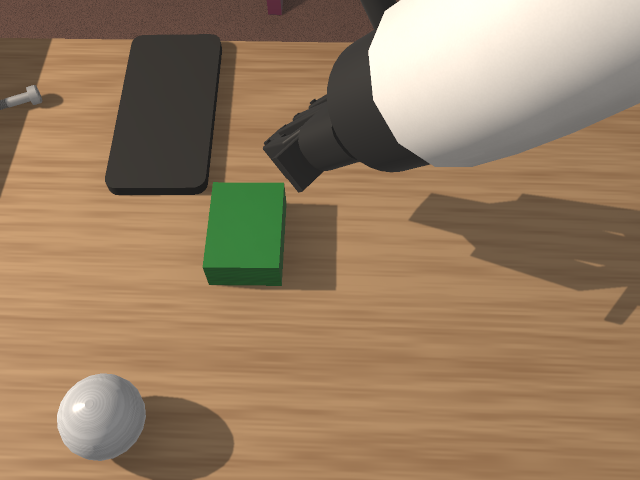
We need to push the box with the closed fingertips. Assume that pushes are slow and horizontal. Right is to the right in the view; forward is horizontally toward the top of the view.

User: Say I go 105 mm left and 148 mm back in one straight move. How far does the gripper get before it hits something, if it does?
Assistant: All the way
